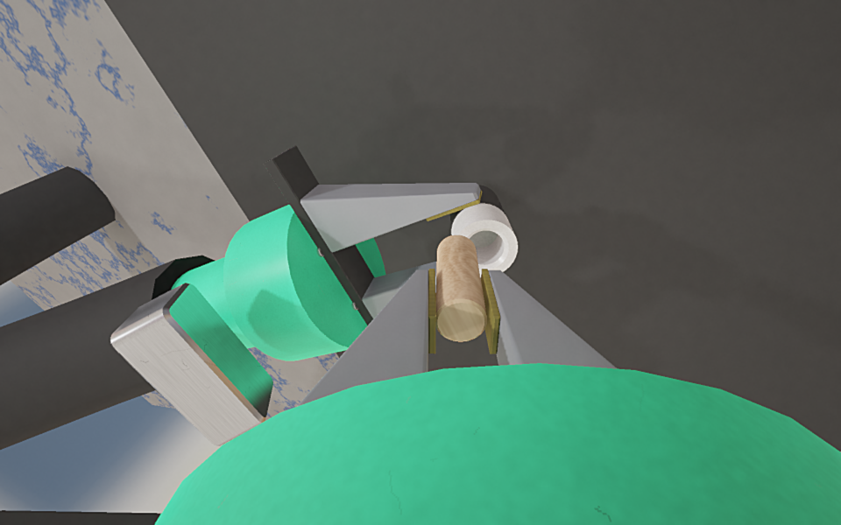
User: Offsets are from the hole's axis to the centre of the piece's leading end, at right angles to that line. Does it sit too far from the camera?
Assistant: No.

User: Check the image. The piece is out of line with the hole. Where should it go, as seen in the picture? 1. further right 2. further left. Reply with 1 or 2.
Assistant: 1

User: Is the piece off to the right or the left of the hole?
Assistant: It's off to the left.

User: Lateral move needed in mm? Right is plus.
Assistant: 10.6 mm
